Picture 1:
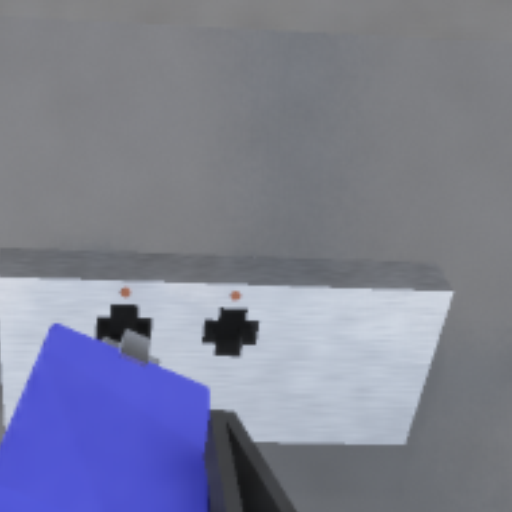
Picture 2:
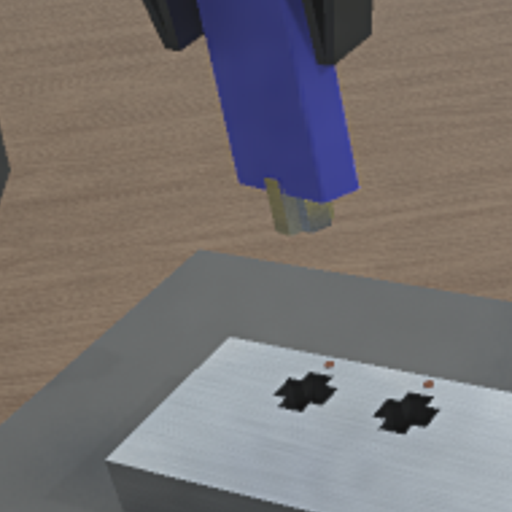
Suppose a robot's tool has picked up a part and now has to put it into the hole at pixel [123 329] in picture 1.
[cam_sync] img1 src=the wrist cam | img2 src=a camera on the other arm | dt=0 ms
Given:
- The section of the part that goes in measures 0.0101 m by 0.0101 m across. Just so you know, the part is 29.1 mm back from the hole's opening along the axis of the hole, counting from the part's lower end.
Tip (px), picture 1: (127, 358)
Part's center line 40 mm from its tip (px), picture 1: (103, 478)
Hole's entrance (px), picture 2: (305, 391)
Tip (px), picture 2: (306, 225)
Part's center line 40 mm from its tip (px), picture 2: (259, 8)
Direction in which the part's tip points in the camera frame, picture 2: [0.14, 0.93, 0.34]
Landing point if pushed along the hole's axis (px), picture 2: (336, 354)
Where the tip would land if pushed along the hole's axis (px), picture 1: (123, 276)

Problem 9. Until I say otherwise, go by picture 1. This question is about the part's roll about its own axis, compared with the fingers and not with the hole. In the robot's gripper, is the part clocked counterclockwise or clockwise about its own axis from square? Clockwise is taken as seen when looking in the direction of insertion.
Clockwise

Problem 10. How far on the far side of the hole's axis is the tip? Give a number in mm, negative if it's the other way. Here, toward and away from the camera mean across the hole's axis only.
-11.7

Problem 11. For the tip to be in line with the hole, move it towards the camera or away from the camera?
Away

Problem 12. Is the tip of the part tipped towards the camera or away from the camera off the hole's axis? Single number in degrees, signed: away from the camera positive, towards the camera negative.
10

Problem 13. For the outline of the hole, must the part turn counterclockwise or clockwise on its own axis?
Counterclockwise

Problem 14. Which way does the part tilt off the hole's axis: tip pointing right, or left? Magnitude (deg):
Right, 6°

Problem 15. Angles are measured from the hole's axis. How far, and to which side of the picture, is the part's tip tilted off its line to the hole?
6° to the right

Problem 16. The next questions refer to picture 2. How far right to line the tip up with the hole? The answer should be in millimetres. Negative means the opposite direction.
-7.2

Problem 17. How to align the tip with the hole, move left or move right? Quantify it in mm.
Left, 7.2 mm
